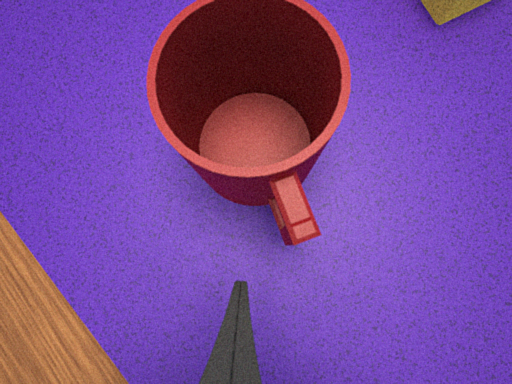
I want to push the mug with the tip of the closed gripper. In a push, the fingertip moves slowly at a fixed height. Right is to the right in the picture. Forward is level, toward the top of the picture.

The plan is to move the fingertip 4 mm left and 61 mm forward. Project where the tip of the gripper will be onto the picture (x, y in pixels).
(233, 150)

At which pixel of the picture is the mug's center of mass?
(256, 135)

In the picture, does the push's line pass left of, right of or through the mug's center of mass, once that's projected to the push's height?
Left of it

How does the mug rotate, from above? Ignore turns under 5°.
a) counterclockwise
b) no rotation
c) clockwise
c
